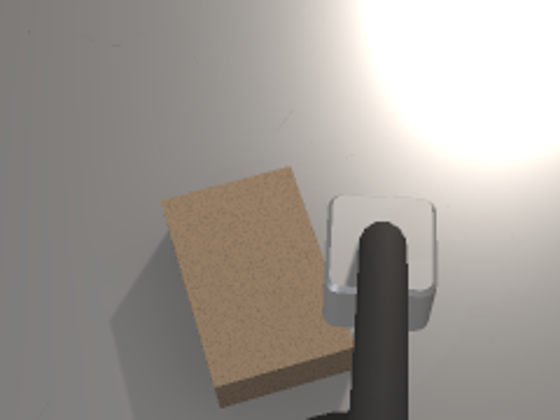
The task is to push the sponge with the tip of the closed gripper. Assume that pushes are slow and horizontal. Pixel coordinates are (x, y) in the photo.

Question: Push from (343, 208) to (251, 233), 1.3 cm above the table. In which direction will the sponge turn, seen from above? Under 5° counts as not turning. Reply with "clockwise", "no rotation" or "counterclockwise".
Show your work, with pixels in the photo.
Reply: In the photo, it goes mostly left.
The center of mass is at (256, 284).
The push's line passes above the center of mass.
Pushing left, above the center of mass, turns it counterclockwise.
Answer: counterclockwise
